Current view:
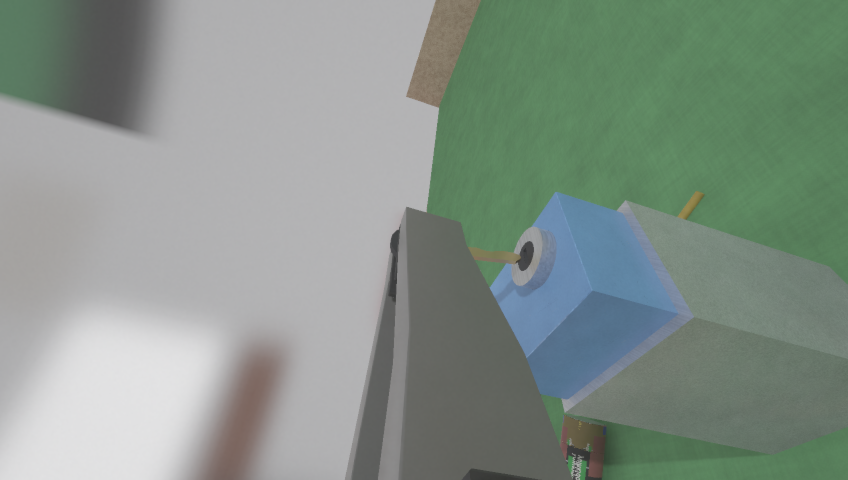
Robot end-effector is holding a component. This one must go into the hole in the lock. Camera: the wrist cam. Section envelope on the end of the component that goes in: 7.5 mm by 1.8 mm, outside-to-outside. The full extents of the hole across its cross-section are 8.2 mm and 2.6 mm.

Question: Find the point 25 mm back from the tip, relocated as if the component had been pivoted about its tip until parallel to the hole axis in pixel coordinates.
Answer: (466, 243)

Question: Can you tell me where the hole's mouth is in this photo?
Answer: (525, 256)

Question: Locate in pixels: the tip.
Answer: (519, 258)

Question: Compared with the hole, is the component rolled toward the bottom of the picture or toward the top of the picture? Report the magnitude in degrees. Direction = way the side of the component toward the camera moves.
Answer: Unclear from this view: somewhere between 23° up and 5° down. I'd look again from closer, or from another side.

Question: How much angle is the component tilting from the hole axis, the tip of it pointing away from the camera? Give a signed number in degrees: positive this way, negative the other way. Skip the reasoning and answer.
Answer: -1

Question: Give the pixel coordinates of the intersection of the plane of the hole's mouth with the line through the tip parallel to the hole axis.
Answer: (523, 259)

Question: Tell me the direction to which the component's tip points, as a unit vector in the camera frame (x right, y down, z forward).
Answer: [0.98, 0.12, 0.15]

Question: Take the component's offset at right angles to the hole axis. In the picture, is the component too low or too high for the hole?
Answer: It's too low in the picture.

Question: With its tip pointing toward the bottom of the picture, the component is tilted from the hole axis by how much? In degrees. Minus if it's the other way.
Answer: -8

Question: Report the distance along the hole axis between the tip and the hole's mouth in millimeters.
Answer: 1.9 mm
